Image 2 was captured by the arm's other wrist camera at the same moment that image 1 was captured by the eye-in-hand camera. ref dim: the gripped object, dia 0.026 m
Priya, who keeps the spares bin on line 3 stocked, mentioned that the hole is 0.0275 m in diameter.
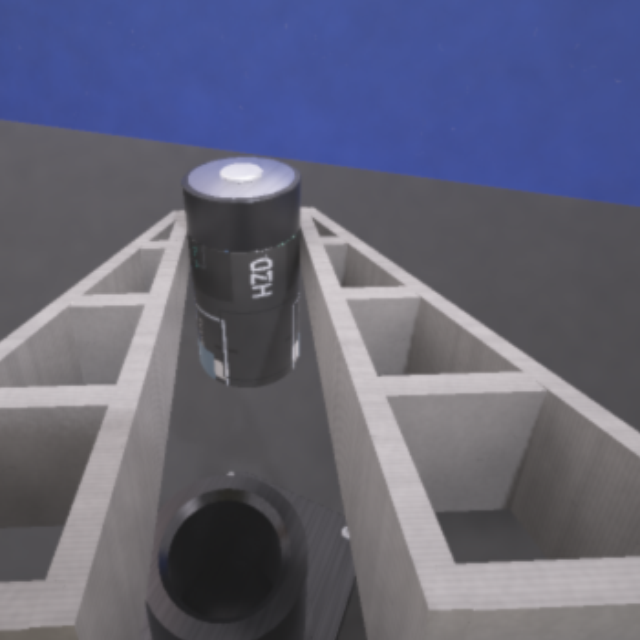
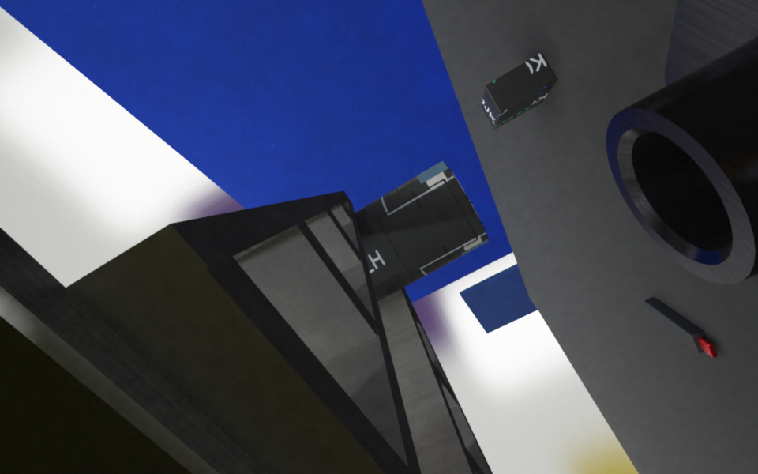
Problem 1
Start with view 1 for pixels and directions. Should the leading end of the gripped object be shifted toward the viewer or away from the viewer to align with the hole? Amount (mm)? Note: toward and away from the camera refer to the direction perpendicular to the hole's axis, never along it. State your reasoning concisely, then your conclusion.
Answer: View 1: tip at [249, 352], hole at [224, 548]
View 2: tip at [466, 200], hole at [666, 196]
Let g be the gap along the axis, d the offset away from view 1's camera, and s the offset to the right in view 1
s ≈ 8.5 mm
In view 1 it looks 42.5 mm out along the axis: 0.52 g + 0.85 d - 0.05 s = 42.5
In view 2 it looks 39.2 mm out along the axis: 0.92 g + 0.33 d - 0.22 s = 39.2
Solving: g = 34.0 mm, d = 29.7 mm
Final answer: 29.7 mm toward
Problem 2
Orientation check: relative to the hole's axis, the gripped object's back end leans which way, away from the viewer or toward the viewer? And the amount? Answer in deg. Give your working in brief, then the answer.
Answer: Tip at [249, 352]
50 mm back along its center line: [241, 175]
If it were straight, that would be at [244, 173]
The difference has a component of 1.6 px toward the viewer
At about 1.62 px/mm, that's 1.6 / 1.62 = 1.0 mm
Its back end leans asin(1.0 / 50) = 1° that way, so its tip points away from the viewer
Final answer: 1° toward
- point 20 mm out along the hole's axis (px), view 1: [220, 492]
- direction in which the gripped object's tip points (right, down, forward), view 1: [0.03, 0.89, 0.45]
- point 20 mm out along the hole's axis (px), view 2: [573, 242]
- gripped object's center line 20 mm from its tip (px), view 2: [404, 235]
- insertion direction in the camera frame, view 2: [0.86, -0.47, -0.18]
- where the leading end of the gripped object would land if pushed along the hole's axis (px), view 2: [582, 137]
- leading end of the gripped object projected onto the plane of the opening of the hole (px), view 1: [252, 443]
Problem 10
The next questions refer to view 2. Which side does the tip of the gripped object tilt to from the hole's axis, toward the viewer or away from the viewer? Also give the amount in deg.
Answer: 1° away
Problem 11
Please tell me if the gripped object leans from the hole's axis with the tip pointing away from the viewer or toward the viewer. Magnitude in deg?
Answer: 1° away
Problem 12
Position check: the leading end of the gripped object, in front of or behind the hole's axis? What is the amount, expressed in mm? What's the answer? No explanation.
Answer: 22.3 mm behind
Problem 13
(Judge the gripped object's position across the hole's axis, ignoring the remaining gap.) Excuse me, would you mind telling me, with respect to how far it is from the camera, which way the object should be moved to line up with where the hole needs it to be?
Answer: Nearer the camera
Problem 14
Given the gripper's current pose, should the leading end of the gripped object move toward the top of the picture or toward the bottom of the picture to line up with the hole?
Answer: down
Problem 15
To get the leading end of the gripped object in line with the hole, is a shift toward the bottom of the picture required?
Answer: yes
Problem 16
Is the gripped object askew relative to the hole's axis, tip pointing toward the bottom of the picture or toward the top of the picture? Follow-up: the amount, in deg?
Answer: 1° up
